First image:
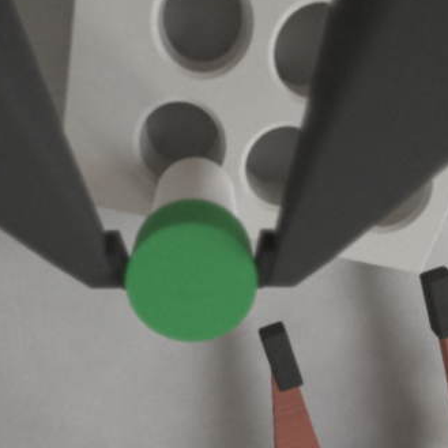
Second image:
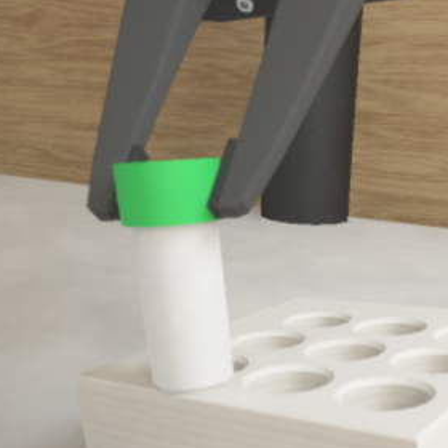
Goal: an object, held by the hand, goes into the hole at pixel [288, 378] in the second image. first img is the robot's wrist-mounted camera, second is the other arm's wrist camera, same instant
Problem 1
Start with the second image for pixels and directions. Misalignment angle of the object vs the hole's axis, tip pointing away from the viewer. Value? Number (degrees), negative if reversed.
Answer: 0.0
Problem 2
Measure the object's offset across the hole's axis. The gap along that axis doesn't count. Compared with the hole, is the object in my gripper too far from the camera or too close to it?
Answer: It's too far from the camera.
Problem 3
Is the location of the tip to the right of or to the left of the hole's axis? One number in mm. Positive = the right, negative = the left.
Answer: -20.3
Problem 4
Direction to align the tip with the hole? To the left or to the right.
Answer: Right
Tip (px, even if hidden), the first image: (195, 195)
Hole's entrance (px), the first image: (285, 169)
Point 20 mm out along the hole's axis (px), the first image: (297, 197)
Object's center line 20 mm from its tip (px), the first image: (194, 226)
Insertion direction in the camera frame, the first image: [0.00, -0.51, 0.86]
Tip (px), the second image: (194, 380)
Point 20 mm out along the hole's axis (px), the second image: (280, 287)
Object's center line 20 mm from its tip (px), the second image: (183, 291)
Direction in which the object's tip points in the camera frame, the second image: [0.06, 0.95, 0.30]
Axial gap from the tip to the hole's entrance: 0.1 mm
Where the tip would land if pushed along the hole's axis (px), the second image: (194, 381)
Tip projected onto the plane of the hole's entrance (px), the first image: (195, 194)
